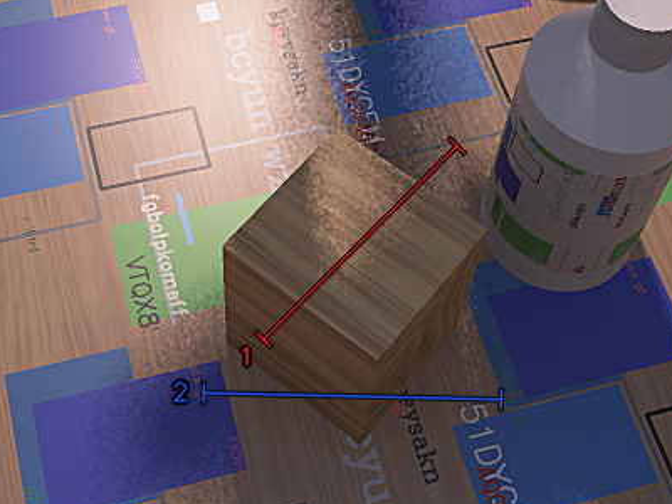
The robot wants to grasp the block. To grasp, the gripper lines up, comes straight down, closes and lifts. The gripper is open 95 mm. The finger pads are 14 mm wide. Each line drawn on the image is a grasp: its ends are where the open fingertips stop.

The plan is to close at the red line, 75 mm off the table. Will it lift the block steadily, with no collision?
No
